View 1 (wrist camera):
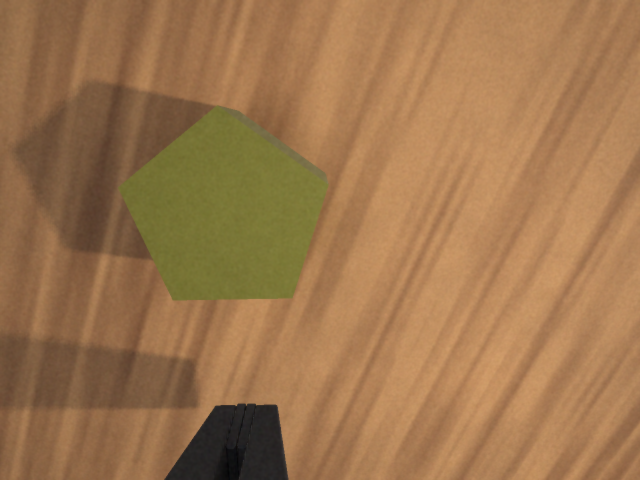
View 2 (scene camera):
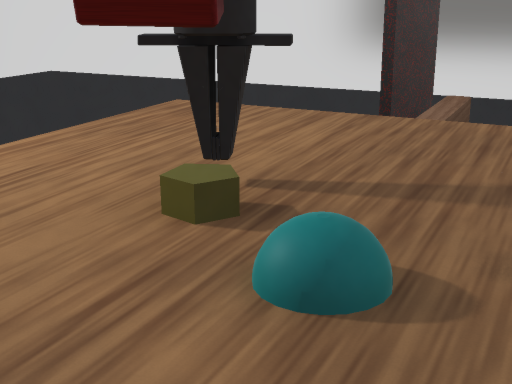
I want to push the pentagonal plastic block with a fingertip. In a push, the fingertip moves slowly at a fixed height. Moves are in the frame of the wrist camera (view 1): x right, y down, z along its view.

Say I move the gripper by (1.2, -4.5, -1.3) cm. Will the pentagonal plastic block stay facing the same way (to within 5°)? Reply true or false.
false

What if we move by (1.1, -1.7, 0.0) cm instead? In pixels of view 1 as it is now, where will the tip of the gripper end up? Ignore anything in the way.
(289, 363)
